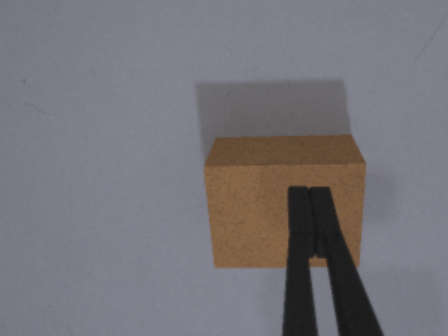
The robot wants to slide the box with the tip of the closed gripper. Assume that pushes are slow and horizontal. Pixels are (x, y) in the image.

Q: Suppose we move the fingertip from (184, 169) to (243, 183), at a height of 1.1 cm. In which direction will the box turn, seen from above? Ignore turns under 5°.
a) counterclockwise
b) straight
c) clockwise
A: b
